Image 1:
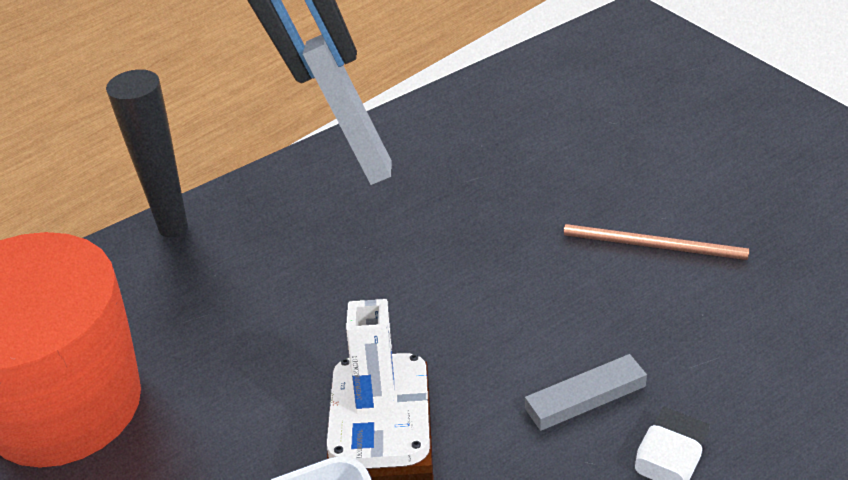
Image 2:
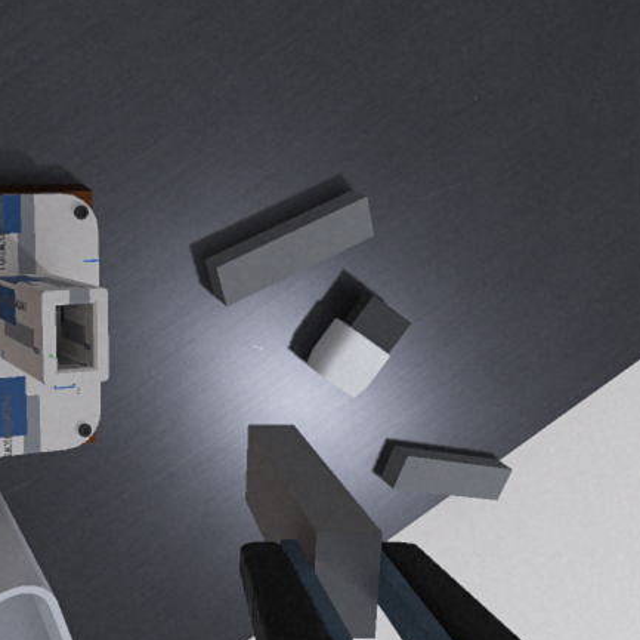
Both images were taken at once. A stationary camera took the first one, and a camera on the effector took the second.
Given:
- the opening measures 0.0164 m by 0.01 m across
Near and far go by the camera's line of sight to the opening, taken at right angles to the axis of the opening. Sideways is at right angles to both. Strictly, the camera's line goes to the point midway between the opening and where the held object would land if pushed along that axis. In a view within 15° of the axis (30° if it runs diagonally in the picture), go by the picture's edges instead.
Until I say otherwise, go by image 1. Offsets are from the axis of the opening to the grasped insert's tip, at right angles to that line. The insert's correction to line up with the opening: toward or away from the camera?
Away
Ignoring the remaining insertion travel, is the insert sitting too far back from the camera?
No.
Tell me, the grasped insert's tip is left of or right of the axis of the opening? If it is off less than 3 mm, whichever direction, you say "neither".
right
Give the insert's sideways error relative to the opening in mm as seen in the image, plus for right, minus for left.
+11.5 mm
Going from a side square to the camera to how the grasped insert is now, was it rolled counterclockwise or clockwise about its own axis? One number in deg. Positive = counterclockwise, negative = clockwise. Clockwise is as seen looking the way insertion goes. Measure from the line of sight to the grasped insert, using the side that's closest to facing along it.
-12
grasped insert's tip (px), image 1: [381, 172]
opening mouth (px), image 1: [367, 314]
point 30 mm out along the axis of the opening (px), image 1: [360, 254]
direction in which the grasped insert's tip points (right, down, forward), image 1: [0.41, 0.80, 0.44]
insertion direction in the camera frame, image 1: [0.06, 0.88, 0.47]
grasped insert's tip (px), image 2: [269, 462]
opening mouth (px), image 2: [75, 337]
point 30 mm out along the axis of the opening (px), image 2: [121, 356]
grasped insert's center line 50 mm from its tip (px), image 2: [332, 563]
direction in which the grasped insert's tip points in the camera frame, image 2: [0.00, -0.21, 0.98]
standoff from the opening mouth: 73.7 mm
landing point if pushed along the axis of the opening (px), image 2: [122, 388]
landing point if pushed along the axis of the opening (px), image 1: [395, 330]
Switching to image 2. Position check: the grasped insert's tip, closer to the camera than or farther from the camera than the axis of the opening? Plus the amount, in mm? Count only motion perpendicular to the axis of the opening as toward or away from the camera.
farther, 17.7 mm
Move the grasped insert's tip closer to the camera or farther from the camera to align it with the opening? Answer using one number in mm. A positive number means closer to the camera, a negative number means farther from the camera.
17.7
